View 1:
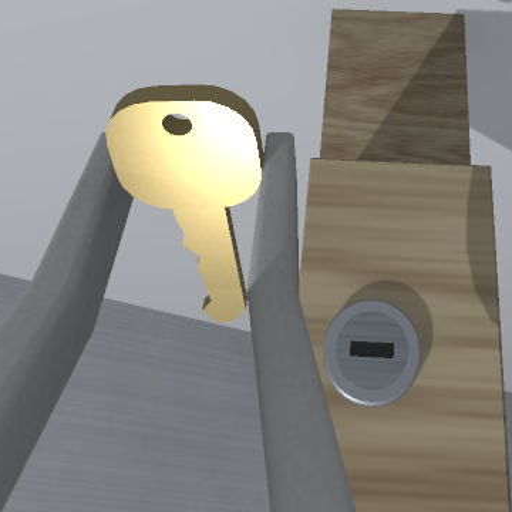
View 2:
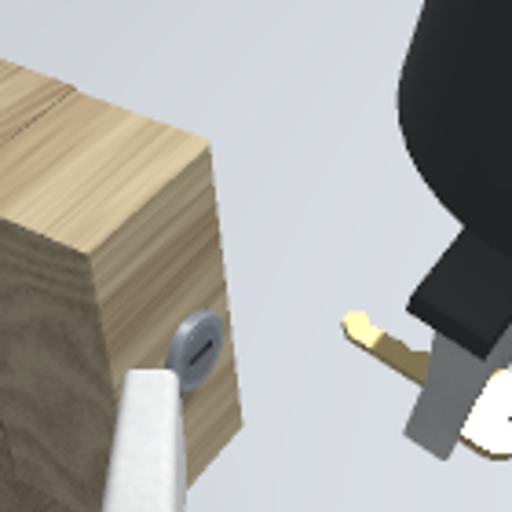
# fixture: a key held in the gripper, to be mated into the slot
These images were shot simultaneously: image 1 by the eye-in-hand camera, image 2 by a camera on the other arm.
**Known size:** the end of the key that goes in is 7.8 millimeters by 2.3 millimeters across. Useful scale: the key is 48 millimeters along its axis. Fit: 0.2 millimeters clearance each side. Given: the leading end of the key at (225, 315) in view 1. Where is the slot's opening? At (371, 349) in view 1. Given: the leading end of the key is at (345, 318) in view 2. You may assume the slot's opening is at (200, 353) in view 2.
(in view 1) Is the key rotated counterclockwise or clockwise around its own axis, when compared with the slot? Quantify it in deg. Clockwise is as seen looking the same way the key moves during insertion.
Counterclockwise, 3°
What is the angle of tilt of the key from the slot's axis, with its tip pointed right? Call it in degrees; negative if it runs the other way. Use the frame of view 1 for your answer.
+3
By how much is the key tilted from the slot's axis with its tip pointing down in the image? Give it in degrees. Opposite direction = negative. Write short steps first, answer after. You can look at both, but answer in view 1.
Tip at (225, 315)
30 mm back along its center line: (196, 189)
If it were straight, that would be at (195, 256)
The difference has a component of 72.8 px up in the image
At about 7.04 px/mm, that's 72.8 / 7.04 = 10.3 mm
Its rear end leans asin(10.3 / 30) = 20° that way, so its tip points down in the image
Answer: +20
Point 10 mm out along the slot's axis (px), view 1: (372, 336)
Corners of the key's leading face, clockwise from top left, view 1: (219, 309), (233, 309), (231, 321), (217, 321)
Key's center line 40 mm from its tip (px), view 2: (498, 415)
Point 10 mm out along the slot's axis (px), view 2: (237, 370)
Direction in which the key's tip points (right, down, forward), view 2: [-0.84, -0.51, 0.17]
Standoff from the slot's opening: 22.2 mm
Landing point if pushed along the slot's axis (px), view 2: (263, 284)
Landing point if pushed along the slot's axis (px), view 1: (241, 346)
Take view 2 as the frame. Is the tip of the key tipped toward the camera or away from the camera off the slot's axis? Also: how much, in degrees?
Toward, 18°
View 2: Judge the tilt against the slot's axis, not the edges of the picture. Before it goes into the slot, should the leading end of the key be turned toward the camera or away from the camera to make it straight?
away
